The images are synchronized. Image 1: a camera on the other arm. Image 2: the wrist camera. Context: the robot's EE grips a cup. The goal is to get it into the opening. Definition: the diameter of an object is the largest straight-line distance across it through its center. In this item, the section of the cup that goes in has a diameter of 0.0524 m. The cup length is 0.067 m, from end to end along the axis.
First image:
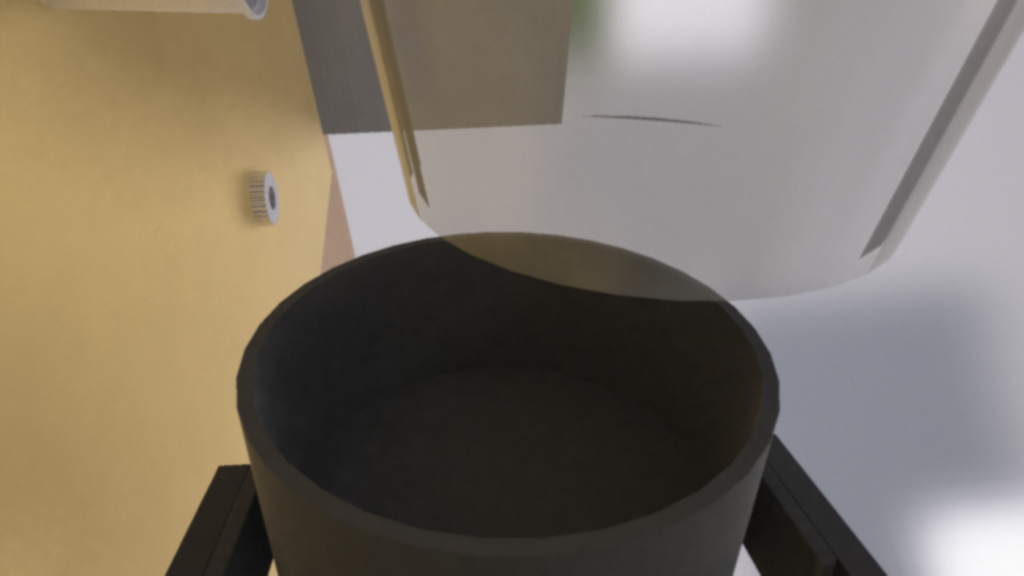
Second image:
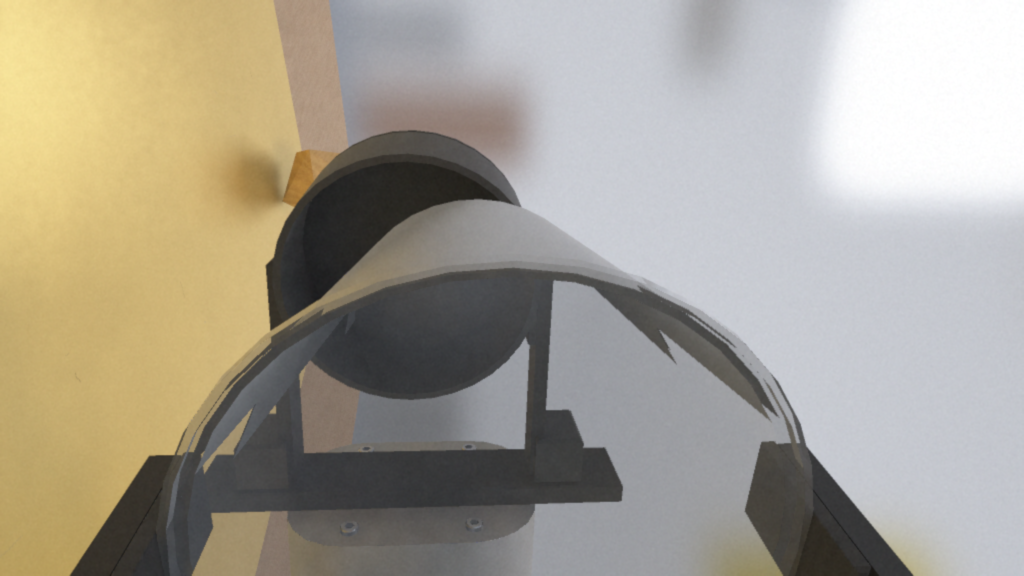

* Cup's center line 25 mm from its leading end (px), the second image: (481, 379)
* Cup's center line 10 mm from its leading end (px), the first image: (653, 92)
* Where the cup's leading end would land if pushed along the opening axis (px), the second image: (472, 283)

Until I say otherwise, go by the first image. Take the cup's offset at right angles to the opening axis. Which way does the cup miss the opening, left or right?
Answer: right

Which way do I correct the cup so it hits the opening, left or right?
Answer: left
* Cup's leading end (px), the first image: (642, 182)
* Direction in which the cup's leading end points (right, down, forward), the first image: [-0.02, 0.87, 0.49]
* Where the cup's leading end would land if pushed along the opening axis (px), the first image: (624, 329)

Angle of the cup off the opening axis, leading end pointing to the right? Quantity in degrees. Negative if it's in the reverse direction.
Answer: 0
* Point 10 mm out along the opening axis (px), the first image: (510, 267)
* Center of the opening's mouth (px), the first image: (509, 338)

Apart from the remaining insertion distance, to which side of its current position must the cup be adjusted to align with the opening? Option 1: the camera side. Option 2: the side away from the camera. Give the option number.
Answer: 1

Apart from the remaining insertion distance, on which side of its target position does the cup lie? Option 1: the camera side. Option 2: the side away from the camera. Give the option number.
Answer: 2
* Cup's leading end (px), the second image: (475, 318)
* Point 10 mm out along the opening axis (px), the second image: (407, 303)
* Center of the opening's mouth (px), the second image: (409, 286)

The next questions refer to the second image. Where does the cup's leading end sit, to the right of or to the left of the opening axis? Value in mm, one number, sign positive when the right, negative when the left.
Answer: 14.9

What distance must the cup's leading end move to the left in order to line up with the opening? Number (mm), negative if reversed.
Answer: 14.9
